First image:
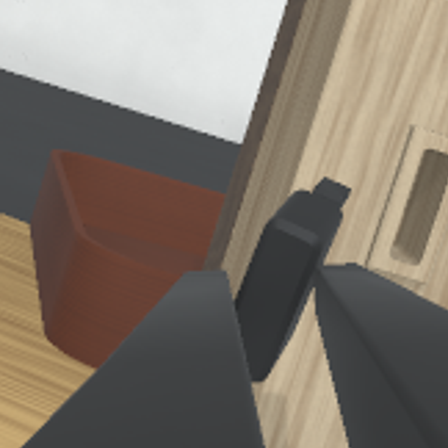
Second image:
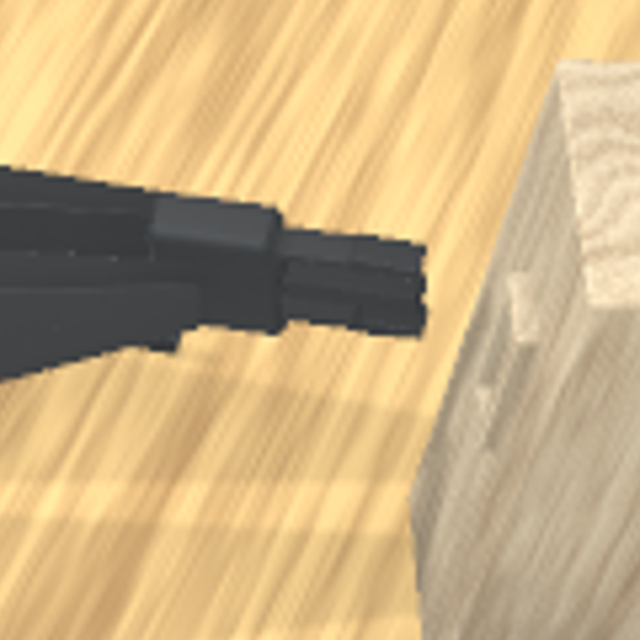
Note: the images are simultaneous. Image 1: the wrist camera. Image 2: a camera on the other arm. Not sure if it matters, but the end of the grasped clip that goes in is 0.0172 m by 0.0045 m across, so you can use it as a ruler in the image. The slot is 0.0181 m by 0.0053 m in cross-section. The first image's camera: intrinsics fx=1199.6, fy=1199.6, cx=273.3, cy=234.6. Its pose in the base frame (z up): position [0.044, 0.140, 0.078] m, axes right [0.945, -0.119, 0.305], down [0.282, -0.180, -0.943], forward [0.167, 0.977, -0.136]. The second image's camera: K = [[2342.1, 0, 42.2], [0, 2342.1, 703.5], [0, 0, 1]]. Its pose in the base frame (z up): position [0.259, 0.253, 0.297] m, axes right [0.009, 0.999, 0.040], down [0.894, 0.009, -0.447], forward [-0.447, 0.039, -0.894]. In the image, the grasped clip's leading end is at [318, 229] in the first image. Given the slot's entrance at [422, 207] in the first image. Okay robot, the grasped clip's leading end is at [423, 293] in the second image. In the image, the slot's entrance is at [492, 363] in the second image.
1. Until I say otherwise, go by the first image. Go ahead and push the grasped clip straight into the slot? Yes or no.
No. Swing the grasped clip's rear end 19.6° right and 5.4° up in the image, pivoting on its tip. Twist it 3.9° counterclockwise, as seen from its rear end. Move the grasped clip 17.0 mm right and 2.0 mm up in the image. Then push it straight in.
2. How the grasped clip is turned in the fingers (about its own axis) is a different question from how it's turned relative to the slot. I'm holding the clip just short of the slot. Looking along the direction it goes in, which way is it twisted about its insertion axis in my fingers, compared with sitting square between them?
Clockwise
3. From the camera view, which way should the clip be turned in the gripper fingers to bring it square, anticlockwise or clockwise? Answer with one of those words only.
anticlockwise
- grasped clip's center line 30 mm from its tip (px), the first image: [273, 292]
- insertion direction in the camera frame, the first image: [-0.12, -0.18, 0.98]
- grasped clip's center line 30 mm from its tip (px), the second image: [196, 261]
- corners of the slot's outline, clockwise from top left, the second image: [506, 300], [510, 337], [479, 422], [475, 387]
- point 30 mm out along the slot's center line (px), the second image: [246, 359]
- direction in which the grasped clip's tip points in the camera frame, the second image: [0.95, 0.18, -0.26]
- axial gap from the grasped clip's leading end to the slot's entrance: 5.8 mm
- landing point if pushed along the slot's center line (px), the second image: [468, 293]
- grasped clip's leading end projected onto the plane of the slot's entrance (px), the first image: [312, 222]
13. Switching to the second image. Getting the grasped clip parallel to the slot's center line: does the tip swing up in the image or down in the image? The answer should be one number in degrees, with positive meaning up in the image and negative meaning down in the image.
7.1
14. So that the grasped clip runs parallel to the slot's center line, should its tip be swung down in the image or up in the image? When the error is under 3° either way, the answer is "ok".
up
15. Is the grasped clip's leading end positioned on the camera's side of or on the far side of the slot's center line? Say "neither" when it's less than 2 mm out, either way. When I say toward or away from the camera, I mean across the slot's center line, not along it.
far side
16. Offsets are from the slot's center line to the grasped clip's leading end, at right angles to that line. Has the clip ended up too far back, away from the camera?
Yes
